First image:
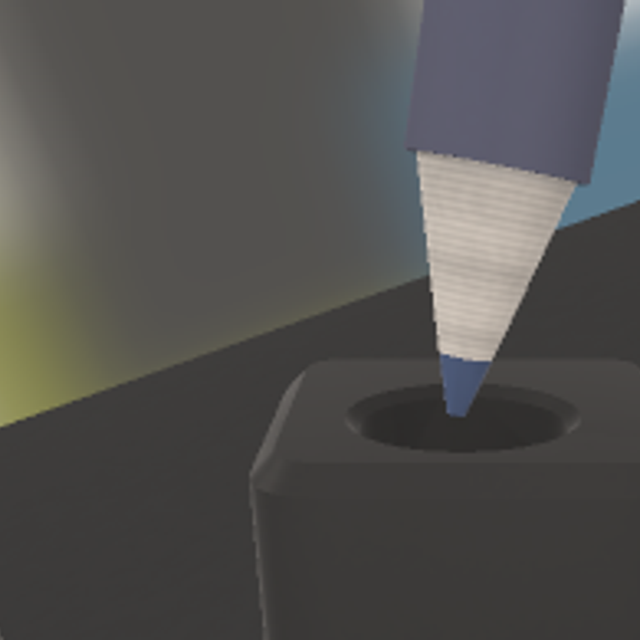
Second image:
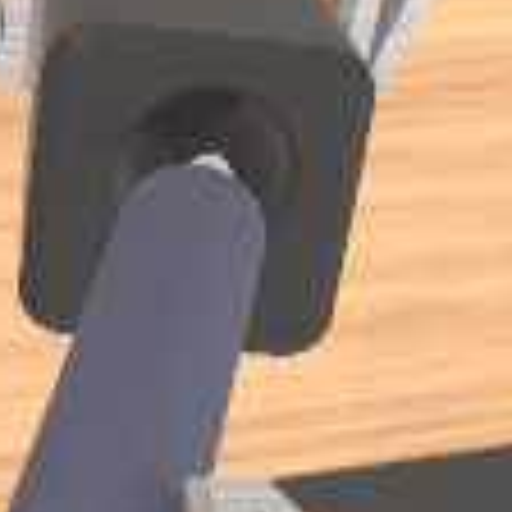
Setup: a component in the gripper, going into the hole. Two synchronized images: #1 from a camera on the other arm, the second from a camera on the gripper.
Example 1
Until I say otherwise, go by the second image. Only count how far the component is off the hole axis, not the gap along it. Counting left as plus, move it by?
1.3 mm

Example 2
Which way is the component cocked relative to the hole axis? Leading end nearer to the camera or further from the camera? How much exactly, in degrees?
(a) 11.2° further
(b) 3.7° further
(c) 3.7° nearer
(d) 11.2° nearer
c

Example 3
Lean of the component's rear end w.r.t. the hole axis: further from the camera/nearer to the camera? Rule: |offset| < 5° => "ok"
ok

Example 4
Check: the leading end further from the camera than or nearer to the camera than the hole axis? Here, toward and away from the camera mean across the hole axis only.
nearer
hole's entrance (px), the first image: (462, 415)
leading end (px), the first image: (455, 414)
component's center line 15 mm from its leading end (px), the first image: (491, 198)
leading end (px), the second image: (215, 156)
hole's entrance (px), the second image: (206, 175)
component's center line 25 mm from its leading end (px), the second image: (179, 273)
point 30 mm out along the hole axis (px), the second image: (231, 284)
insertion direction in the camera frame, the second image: [0.01, -0.49, 0.87]
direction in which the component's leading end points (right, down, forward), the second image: [0.20, -0.58, 0.79]
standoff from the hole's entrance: 0.7 mm
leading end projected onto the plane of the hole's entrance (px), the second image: (214, 154)
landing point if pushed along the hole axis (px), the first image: (455, 423)
